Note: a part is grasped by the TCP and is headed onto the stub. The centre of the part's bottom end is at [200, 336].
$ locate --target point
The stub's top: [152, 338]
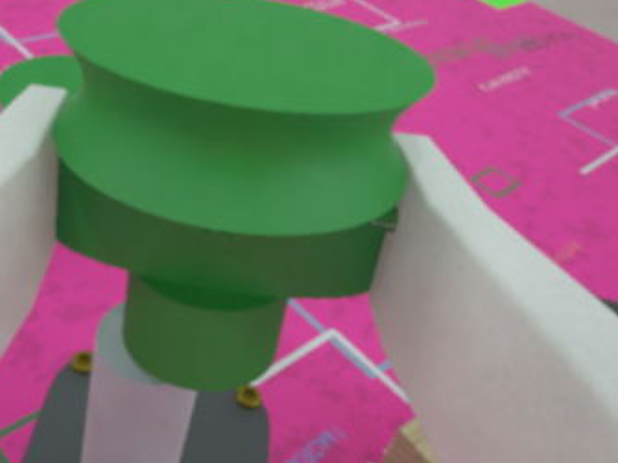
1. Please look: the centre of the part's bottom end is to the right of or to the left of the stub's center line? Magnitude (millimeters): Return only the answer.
6.6 mm right

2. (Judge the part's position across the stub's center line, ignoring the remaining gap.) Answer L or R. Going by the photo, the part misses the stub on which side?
R

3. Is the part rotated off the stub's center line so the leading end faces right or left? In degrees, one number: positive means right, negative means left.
3

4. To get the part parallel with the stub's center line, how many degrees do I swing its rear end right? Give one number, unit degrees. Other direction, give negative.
3

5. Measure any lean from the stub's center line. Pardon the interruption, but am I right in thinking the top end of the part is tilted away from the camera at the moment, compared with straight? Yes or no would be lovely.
Yes

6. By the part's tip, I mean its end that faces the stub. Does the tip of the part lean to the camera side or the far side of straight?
It leans to the camera side, by 9°.
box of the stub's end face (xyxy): [96, 297, 207, 385]
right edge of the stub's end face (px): [207, 350]
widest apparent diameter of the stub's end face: 112 px
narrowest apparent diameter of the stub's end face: 87 px
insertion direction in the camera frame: [-0.18, 0.79, 0.58]
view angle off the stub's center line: 40 deg
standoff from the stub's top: 2.2 mm
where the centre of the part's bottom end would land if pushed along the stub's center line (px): [197, 346]
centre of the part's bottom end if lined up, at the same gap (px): [154, 328]
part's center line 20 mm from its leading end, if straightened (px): [225, 231]
